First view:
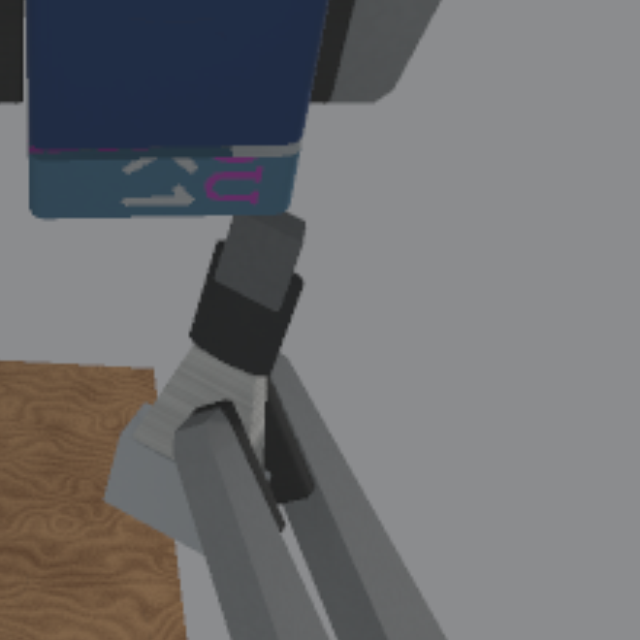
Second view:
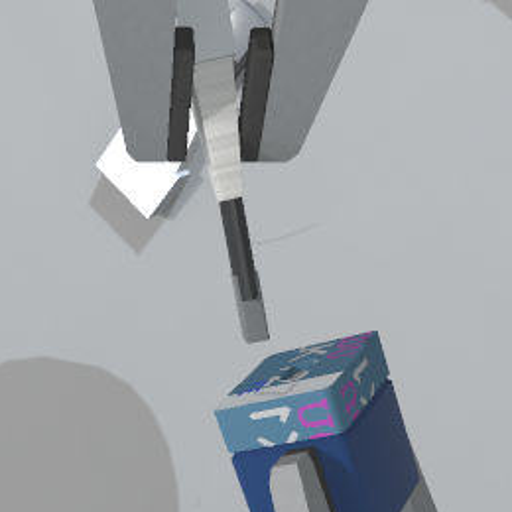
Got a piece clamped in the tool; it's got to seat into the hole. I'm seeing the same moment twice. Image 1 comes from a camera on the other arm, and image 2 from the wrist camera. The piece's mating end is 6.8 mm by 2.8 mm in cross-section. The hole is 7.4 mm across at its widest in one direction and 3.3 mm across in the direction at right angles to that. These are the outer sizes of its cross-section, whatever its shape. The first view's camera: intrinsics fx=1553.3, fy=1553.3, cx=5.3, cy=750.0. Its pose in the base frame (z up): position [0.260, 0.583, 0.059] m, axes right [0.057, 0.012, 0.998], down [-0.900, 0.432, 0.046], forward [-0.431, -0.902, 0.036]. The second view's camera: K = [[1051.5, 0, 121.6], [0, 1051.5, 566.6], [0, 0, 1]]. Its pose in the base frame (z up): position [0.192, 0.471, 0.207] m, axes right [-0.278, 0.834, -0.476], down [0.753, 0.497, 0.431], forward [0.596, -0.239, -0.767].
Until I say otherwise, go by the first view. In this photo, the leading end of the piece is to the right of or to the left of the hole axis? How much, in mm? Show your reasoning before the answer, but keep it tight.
Tip at (275, 217), hole at (155, 137)
Gap along the axis ≈ 8.2 mm
Pushed straight in, it lands at (287, 146)
Its miss has a component of 132.1 px right
Scale that way ≈ 12.0 px/mm
Offset = 132.1 / 12.0 = 11.0 mm
Final answer: right, 11.0 mm
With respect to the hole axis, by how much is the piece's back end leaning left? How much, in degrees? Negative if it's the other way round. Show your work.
Tip at (275, 217)
30 mm back along its center line: (200, 442)
If it were straight, that would be at (238, 423)
The difference has a component of 35.1 px left
At about 9.55 px/mm, that's 35.1 / 9.55 = 3.7 mm
Its back end leans asin(3.7 / 30) = 7° that way, so its tip points right
Final answer: 7
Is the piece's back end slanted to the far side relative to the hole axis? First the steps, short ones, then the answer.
Tip at (275, 217)
30 mm back along its center line: (200, 442)
If it were straight, that would be at (238, 423)
The difference has a component of 24.9 px to the near side
At about 7.82 px/mm, that's 24.9 / 7.82 = 3.2 mm
Its back end leans asin(3.2 / 30) = 6° that way, so its tip points to the far side
Final answer: no
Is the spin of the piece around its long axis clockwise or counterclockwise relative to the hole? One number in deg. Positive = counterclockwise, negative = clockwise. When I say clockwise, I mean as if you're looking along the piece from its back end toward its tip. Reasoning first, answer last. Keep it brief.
Across its tip, its midline runs from (242, 201) to (308, 234)
Matched to the hole, that would run from (238, 214) to (311, 220)
So it's rolled about 31° counterclockwise
Final answer: 31
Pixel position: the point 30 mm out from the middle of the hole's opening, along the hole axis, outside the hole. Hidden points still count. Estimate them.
(137, 366)
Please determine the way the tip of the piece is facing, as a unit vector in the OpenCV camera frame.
[0.11, -0.49, -0.87]
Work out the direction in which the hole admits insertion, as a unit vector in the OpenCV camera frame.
[-0.03, -0.41, -0.91]
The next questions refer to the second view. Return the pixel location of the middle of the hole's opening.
(296, 369)
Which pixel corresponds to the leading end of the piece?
(255, 339)
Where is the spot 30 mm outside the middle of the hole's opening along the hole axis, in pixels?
(225, 148)
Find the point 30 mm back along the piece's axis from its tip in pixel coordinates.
(209, 83)
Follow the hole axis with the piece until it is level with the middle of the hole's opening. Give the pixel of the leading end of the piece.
(275, 399)
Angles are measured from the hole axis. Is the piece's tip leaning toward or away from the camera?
It's leaning toward the camera.
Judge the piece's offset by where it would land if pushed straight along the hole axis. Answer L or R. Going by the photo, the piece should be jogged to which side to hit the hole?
R
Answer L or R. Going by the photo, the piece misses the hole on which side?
L
